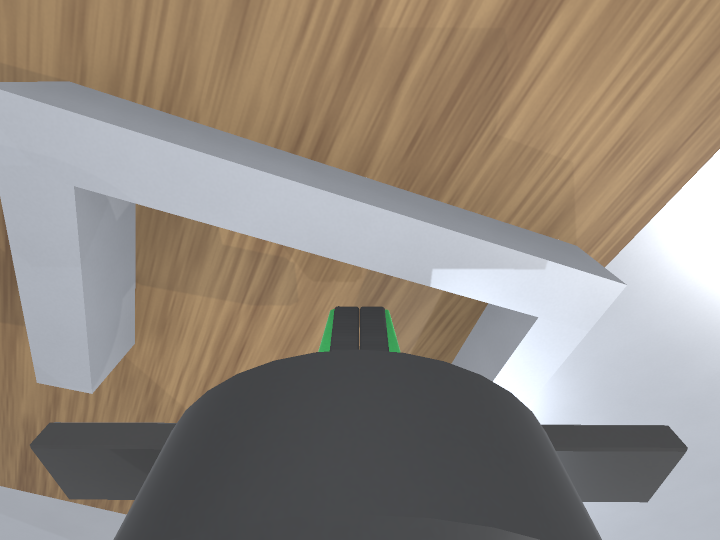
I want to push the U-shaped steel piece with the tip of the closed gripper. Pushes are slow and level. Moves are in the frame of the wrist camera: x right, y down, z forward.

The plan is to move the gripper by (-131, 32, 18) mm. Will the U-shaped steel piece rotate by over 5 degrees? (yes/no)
no

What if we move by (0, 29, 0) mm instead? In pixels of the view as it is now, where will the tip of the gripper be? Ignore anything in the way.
(359, 417)

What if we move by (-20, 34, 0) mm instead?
(299, 431)

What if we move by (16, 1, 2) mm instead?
(406, 332)
